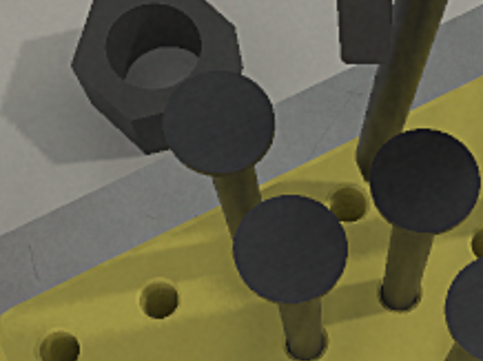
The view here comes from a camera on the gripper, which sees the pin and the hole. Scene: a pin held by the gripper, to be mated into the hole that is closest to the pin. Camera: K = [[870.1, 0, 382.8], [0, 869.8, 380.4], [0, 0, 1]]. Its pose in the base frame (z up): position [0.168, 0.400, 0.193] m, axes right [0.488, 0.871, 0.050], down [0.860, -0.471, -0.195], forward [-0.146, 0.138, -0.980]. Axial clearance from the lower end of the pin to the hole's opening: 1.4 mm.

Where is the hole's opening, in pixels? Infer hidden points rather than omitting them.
(348, 203)
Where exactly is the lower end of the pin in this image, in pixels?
(366, 180)
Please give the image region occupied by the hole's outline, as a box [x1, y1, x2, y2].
[329, 186, 366, 221]
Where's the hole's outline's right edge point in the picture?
(366, 204)
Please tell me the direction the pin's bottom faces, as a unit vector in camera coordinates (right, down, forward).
[-0.14, 0.19, 0.97]
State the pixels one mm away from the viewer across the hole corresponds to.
5.5
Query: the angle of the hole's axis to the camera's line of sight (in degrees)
23°
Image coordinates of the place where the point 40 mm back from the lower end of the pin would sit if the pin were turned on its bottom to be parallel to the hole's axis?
(376, 45)
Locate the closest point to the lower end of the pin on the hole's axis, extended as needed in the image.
(348, 200)
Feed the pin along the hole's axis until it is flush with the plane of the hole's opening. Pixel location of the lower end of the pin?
(366, 183)
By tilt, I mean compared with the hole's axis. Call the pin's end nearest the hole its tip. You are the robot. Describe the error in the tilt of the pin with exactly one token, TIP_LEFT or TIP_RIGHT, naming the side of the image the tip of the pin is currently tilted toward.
TIP_LEFT
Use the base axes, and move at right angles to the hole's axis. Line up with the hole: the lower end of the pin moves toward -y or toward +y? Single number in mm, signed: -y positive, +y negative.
4.5
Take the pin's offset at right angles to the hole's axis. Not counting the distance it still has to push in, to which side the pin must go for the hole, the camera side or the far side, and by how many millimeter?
To the camera side, 3.8 mm.
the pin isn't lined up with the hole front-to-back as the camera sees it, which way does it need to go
forward, toward the camera
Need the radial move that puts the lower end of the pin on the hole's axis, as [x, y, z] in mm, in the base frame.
[1.7, -4.5, 0.0]
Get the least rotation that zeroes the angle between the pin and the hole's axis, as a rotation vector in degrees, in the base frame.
[5, -3, 0]
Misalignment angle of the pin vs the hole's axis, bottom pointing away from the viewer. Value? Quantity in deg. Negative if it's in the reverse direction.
0
